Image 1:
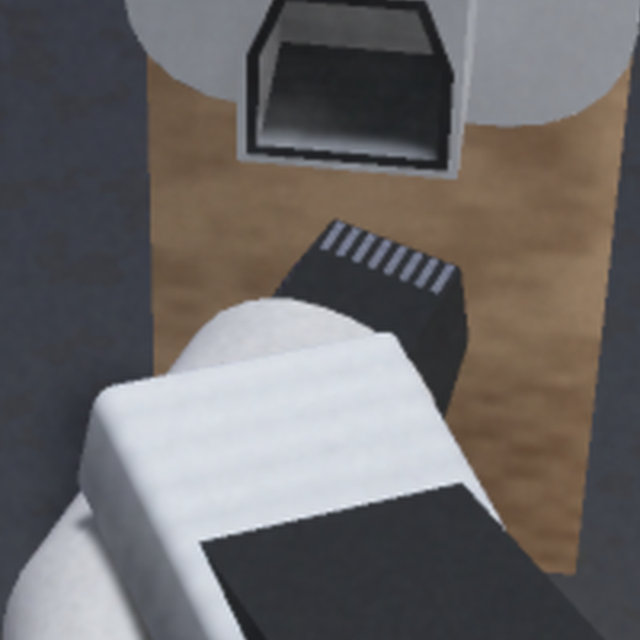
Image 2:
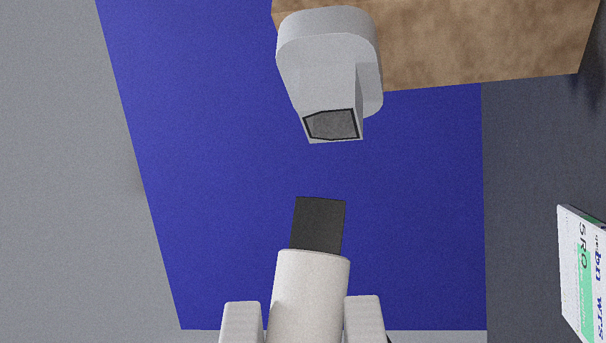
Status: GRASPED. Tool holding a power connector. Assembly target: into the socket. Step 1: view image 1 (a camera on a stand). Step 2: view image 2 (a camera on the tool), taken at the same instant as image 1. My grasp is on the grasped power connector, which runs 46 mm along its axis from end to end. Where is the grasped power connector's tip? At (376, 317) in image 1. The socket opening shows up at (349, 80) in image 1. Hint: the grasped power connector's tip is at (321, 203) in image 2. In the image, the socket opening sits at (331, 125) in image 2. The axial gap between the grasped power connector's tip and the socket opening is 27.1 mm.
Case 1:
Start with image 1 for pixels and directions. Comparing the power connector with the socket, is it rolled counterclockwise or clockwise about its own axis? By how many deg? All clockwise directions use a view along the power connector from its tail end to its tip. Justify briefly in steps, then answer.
Across its tip, its midline runs from (288, 282) to (466, 352)
Matched to the socket, that would run from (286, 296) to (468, 338)
So it's rolled about 10° clockwise
Answer: 10° clockwise

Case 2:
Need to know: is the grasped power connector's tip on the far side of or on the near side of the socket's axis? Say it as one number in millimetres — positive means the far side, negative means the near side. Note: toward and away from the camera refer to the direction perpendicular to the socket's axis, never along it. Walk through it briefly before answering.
Image 1: tip at (376, 317), socket at (349, 80)
Image 2: tip at (321, 203), socket at (331, 125)
Let g be the gap along the axis, d the offset away from image 1's camera, and s the offset to the right in image 1
s ≈ 4.6 mm
In image 1 it looks 14.8 mm out along the axis: 0.59 g + 0.81 d - 0.01 s = 14.8
In image 2 it looks 19.6 mm out along the axis: 0.82 g - 0.06 d - 0.57 s = 19.6
Solving: g = 27.0 mm, d = -1.3 mm
Answer: -1.3

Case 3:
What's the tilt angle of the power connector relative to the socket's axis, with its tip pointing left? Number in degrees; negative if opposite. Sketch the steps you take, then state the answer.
Tip at (376, 317)
10 mm back along its center line: (326, 395)
If it were straight, that would be at (360, 418)
The difference has a component of 37.9 px left
At about 15.84 px/mm, that's 37.9 / 15.84 = 2.4 mm
Its tail end leans asin(2.4 / 10) = 14° that way, so its tip points right
Answer: -14

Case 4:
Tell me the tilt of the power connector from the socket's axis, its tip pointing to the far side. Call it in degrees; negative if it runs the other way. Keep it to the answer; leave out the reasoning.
7
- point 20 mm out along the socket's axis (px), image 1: (317, 252)
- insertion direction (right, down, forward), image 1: [0.11, -0.68, 0.73]
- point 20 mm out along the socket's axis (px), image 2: (328, 187)
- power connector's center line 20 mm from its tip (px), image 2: (311, 282)
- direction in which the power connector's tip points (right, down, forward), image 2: [0.14, -0.96, 0.26]
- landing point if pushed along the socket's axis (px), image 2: (325, 116)
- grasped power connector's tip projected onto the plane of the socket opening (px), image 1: (414, 77)
